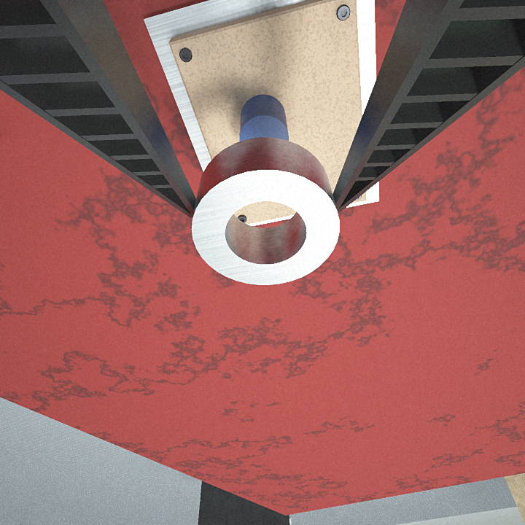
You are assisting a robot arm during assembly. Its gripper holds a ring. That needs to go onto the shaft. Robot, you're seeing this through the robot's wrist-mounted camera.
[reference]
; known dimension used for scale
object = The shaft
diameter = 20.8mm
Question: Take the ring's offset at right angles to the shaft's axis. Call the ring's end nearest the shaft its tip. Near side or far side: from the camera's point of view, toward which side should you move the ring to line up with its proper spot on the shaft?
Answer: Near side

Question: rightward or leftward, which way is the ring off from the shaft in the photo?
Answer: leftward

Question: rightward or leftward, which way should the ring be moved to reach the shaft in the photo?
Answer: rightward
